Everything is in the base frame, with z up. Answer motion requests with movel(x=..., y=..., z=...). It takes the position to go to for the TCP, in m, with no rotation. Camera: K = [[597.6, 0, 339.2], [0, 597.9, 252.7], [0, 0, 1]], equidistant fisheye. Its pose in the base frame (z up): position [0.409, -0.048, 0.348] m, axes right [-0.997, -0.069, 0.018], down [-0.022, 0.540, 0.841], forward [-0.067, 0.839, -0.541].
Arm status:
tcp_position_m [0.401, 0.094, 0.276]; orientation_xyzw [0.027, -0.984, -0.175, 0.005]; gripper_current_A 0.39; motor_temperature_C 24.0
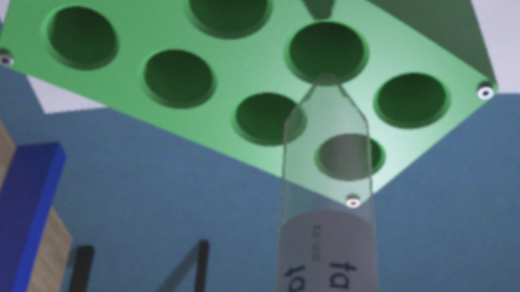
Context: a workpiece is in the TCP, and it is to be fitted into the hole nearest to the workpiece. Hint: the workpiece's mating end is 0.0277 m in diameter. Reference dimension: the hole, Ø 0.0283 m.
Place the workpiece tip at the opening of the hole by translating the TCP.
movel(x=0.401, y=0.094, z=0.261)
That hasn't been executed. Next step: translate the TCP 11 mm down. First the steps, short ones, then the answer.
Now at [0.401, 0.094, 0.276]
Move by [0.000, 0.000, -0.011]
x: 0.401 + 0.000 = 0.401
y: 0.094 + 0.000 = 0.094
z: 0.276 - 0.011 = 0.265
Answer: movel(x=0.401, y=0.094, z=0.265)
